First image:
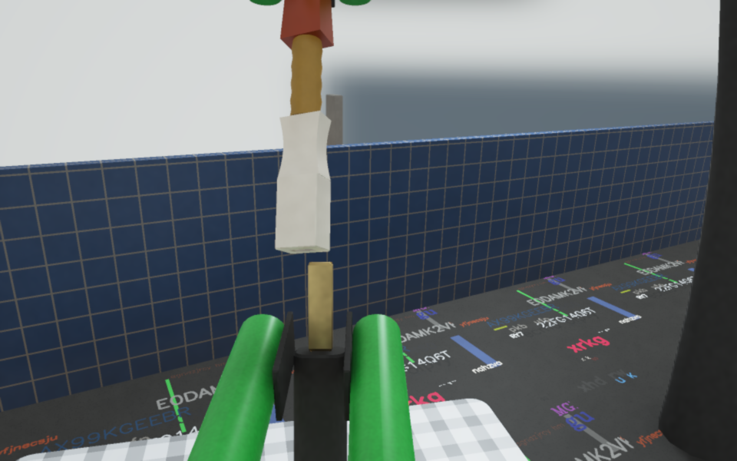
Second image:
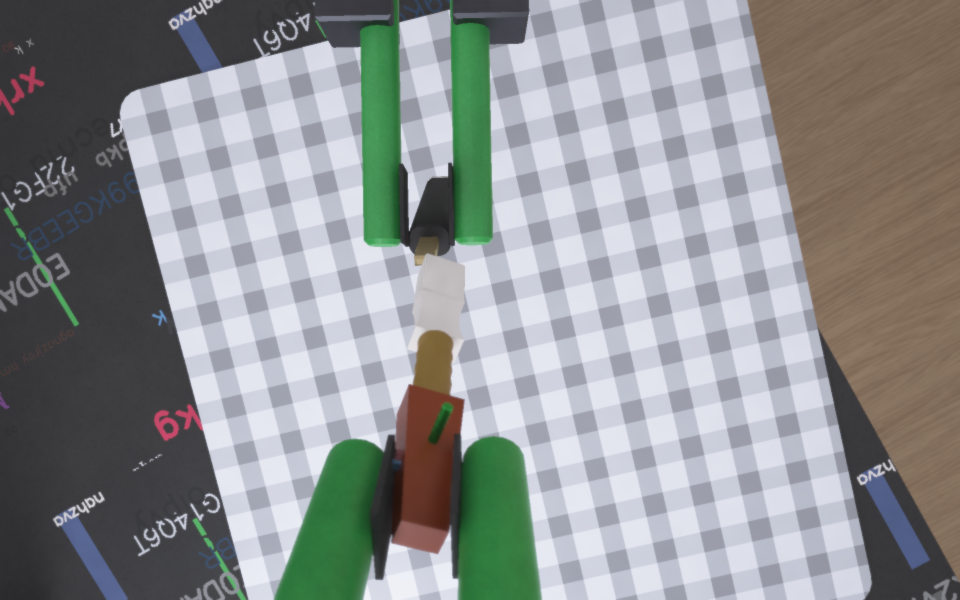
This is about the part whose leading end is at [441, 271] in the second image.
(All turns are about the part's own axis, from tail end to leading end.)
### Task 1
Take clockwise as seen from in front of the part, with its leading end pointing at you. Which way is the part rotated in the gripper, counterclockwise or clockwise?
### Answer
counterclockwise

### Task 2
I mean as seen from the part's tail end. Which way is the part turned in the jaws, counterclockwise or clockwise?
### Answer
clockwise

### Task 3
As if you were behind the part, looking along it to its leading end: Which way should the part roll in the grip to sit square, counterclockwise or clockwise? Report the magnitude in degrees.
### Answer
counterclockwise, 21°

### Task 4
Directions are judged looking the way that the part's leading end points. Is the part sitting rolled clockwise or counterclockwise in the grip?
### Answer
clockwise
